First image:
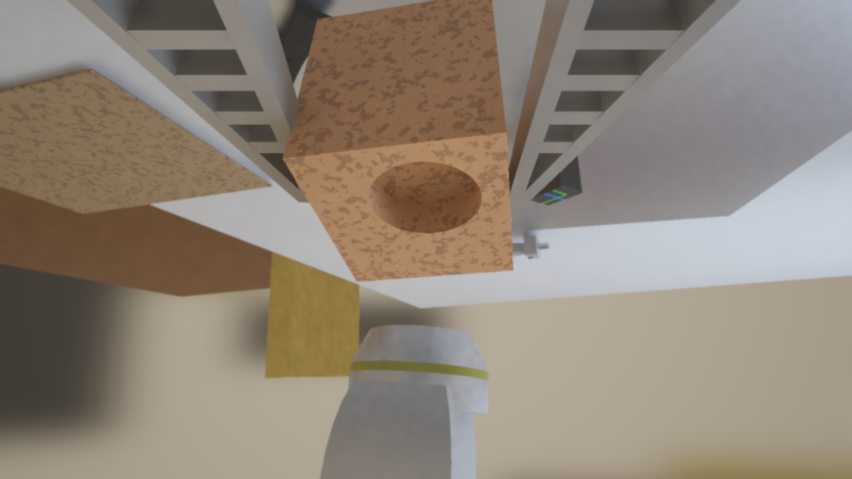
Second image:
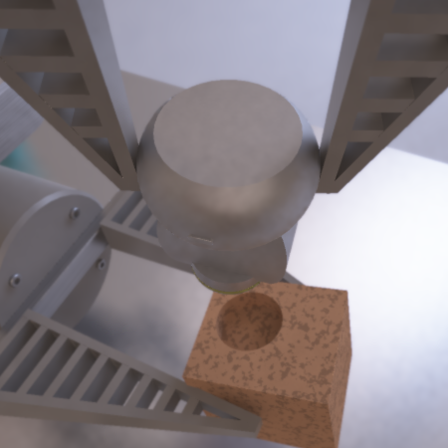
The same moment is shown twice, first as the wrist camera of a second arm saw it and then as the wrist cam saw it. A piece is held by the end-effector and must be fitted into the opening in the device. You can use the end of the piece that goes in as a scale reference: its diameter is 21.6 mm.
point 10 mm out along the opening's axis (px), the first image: [424, 243]
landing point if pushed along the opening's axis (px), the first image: [425, 200]
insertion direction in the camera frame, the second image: [0.20, 0.66, 0.73]
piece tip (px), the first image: [421, 334]
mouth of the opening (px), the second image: [248, 320]
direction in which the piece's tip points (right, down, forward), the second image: [0.00, 0.55, 0.83]
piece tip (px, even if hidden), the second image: [230, 268]

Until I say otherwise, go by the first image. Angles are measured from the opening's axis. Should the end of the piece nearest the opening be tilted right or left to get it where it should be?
left

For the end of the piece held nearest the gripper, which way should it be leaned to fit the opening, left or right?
right
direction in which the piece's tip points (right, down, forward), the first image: [0.06, -0.94, 0.34]
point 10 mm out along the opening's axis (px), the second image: [243, 303]
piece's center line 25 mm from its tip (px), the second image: [229, 217]

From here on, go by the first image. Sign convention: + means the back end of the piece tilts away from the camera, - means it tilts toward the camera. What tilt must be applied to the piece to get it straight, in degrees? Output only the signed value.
-14
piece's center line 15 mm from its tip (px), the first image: [415, 434]
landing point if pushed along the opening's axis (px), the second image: [248, 320]
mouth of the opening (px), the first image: [425, 200]

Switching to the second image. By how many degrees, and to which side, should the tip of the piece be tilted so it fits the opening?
9° to the right

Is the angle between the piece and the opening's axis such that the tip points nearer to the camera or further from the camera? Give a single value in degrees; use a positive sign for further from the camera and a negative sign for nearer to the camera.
12
